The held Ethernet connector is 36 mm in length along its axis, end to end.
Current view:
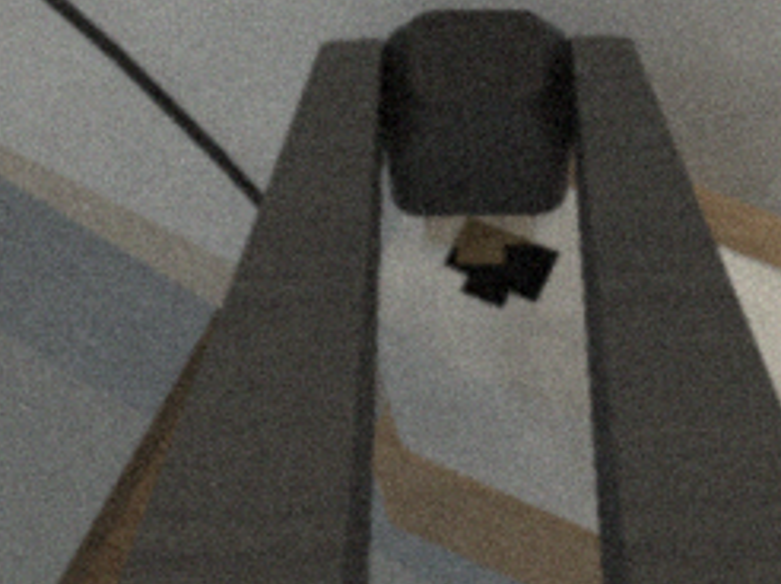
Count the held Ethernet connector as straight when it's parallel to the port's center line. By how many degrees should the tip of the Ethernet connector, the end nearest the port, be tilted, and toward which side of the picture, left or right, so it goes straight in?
2° to the right
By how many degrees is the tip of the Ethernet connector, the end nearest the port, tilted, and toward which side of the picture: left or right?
2° to the left
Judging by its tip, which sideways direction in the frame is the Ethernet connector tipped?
Left
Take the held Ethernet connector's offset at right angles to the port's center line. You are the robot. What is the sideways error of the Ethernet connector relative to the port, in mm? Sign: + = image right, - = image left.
-2 mm
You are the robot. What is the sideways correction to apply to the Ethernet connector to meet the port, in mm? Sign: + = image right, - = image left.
+2 mm
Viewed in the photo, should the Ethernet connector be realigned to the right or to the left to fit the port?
Right
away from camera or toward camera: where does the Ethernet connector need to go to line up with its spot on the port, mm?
away from camera, 1 mm
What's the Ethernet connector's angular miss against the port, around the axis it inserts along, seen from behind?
26 degrees counterclockwise
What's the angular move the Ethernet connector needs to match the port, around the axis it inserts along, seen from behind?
26 degrees clockwise
